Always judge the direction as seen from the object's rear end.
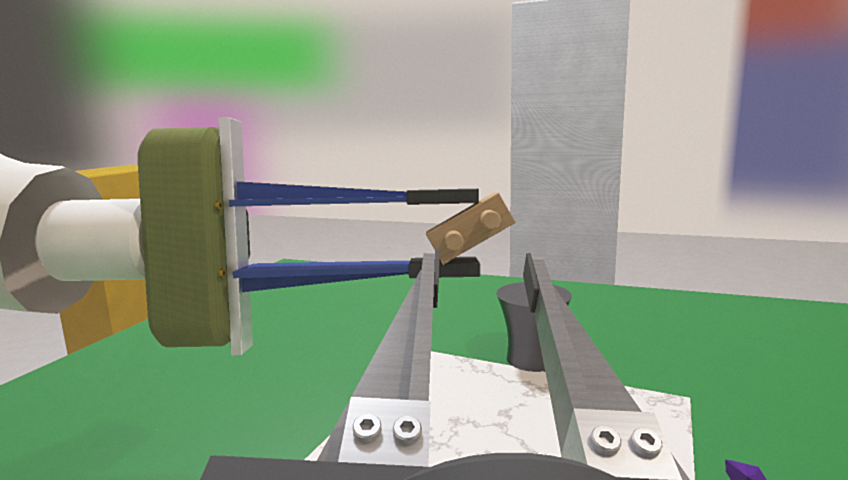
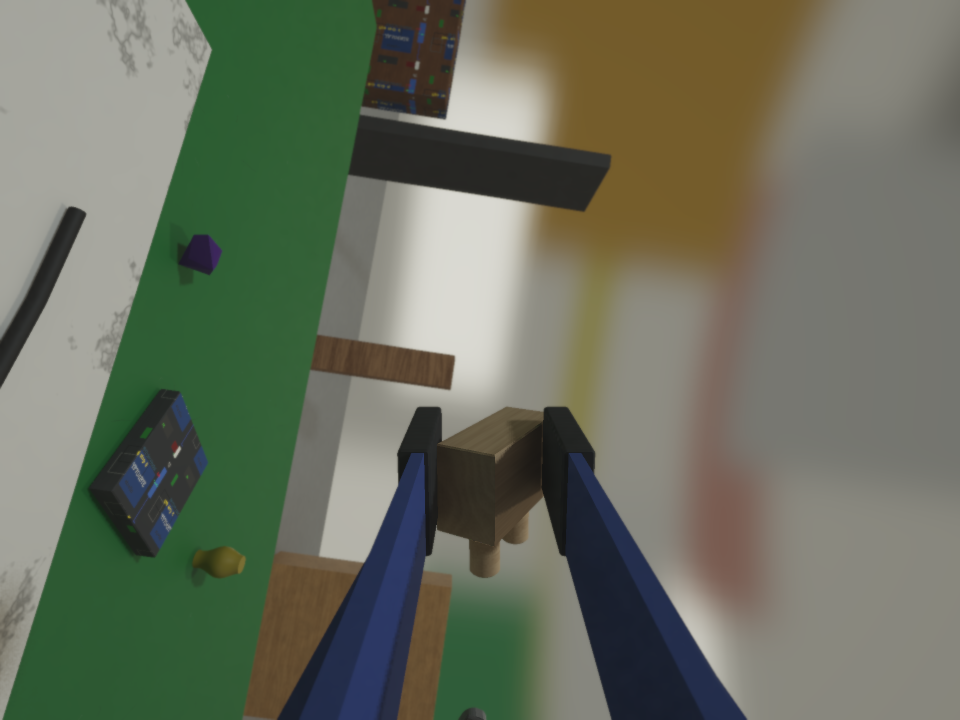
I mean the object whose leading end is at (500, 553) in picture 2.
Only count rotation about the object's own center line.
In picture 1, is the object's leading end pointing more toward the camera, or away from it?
Toward
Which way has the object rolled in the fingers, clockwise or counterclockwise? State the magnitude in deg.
Clockwise, 29°
